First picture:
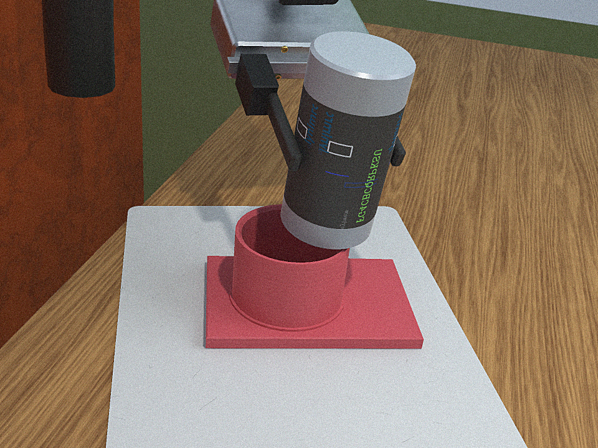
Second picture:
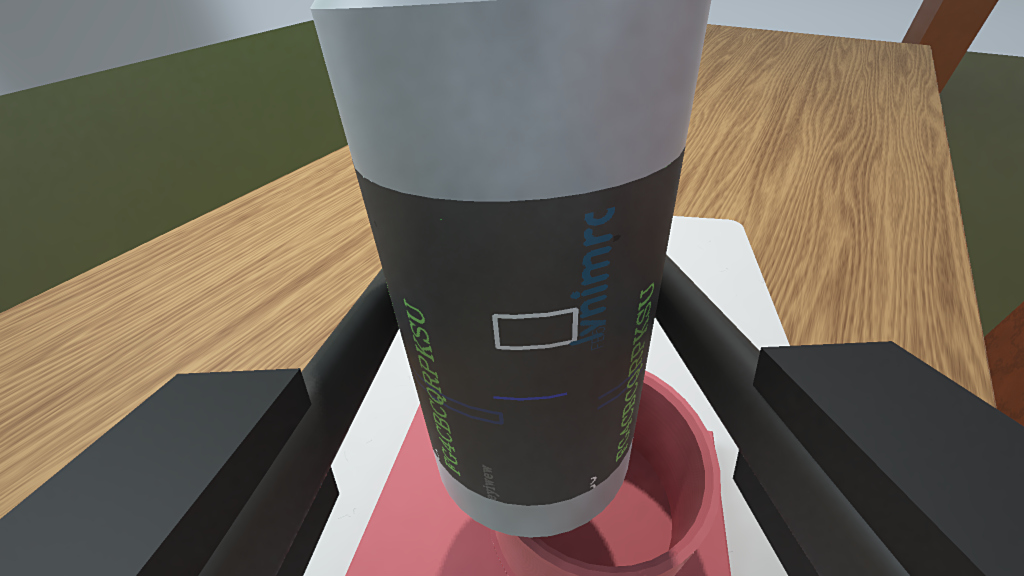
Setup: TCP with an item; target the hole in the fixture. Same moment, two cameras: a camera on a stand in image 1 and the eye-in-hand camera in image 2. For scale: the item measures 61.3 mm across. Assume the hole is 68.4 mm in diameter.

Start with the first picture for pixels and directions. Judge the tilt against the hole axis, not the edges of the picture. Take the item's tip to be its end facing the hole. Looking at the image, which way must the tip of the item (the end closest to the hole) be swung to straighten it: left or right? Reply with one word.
right
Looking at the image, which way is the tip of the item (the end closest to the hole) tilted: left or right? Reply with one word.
left
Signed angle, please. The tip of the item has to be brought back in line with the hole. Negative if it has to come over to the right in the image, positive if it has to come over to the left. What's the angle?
-4°
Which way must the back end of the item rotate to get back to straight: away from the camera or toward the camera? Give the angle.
Away from the camera, 6°
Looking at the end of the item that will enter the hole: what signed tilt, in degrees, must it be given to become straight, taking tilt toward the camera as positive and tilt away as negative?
6°
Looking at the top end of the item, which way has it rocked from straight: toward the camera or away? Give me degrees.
Toward the camera, 6°
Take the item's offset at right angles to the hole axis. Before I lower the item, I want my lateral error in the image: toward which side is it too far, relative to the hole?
The right.
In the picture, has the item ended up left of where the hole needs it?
No
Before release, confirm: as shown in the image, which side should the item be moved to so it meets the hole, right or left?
Left
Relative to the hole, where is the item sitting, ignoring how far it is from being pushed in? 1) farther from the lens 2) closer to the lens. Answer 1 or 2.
1
